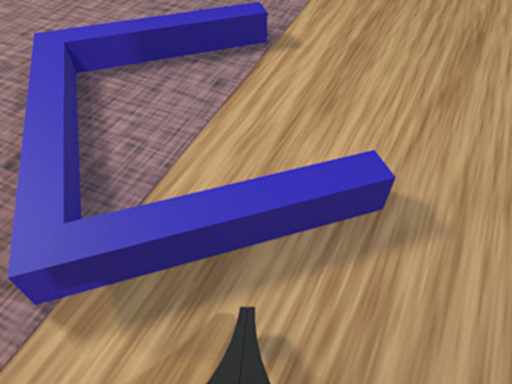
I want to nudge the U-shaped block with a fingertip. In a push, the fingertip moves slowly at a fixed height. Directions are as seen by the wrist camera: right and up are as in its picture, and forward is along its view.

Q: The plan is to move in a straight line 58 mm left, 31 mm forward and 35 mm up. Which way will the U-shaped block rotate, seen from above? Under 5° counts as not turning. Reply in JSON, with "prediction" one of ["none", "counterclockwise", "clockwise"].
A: {"prediction": "clockwise"}
